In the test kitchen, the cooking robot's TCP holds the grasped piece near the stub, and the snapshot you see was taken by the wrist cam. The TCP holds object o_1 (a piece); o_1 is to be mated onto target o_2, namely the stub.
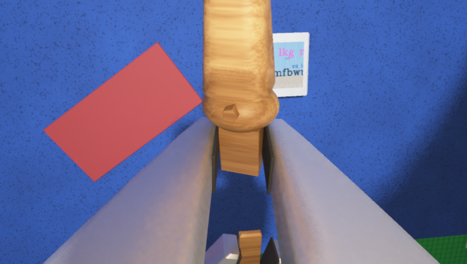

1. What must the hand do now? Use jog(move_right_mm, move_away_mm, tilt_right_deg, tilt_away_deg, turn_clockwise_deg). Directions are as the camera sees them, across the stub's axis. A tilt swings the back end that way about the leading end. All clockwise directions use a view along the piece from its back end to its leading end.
jog(3.9, -3.4, 2, 8, -23)
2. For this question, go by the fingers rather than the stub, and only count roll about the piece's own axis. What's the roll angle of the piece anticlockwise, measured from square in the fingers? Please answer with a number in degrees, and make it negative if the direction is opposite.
-15
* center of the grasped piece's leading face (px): [242, 166]
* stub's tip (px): [250, 232]
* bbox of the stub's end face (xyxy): [239, 228, 261, 235]
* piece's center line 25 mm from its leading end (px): [240, 103]
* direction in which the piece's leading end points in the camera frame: [0.04, 0.80, 0.59]
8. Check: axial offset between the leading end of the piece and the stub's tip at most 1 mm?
no
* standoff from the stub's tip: 27.7 mm
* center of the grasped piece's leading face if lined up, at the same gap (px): [253, 172]
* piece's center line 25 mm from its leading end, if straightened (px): [243, 98]
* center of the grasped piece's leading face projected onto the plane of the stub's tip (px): [240, 225]
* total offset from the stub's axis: 5.1 mm
